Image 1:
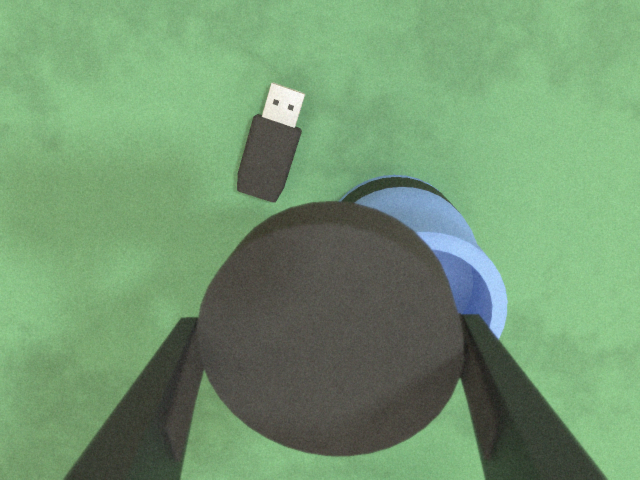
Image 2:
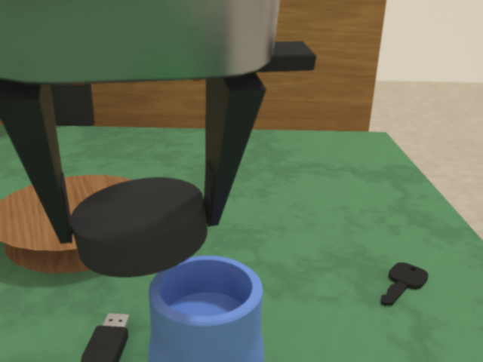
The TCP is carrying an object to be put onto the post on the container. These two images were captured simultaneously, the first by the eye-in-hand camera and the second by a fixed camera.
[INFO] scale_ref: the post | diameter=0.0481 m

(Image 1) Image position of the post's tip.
(419, 316)

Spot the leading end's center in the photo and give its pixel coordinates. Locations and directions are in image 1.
(333, 312)

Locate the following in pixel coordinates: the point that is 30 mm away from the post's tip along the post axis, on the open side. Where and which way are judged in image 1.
(444, 384)

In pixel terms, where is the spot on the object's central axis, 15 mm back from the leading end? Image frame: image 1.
(326, 349)

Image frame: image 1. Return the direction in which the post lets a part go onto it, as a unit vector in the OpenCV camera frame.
[0.01, -0.34, 0.94]

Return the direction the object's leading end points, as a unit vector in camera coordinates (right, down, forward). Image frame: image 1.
[0.12, -0.34, 0.93]

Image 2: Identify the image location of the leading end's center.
(144, 238)

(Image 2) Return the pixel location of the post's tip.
(206, 285)

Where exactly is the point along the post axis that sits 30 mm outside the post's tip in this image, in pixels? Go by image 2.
(205, 223)

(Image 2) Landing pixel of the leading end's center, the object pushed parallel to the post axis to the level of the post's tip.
(147, 277)

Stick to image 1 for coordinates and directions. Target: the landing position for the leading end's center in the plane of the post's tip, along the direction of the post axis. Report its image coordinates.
(332, 277)

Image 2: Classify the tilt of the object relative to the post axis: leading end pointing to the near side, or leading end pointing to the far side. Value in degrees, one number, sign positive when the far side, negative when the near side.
1

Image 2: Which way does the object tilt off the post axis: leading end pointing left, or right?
right

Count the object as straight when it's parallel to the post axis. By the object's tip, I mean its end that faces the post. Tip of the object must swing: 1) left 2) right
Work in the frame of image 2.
1

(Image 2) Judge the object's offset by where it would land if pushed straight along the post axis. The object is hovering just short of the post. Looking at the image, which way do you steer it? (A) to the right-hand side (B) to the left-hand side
A

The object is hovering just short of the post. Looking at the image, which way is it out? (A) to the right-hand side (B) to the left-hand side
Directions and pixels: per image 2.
B

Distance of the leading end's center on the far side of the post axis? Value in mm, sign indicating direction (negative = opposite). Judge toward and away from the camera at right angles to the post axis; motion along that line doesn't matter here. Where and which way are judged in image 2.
8.6

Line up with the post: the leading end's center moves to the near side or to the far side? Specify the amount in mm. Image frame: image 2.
near side, 8.6 mm
